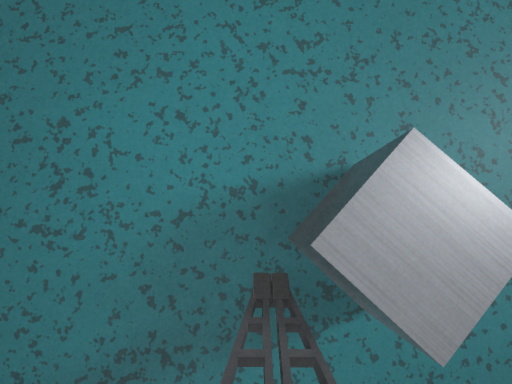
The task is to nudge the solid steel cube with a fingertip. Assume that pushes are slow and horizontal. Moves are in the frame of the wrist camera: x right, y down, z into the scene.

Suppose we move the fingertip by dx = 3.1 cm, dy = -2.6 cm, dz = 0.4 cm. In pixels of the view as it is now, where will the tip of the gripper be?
[328, 225]

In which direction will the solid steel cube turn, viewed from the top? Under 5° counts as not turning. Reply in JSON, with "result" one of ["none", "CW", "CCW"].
{"result": "CW"}

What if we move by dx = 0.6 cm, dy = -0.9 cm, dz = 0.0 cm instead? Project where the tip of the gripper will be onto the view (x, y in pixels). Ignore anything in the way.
[281, 260]
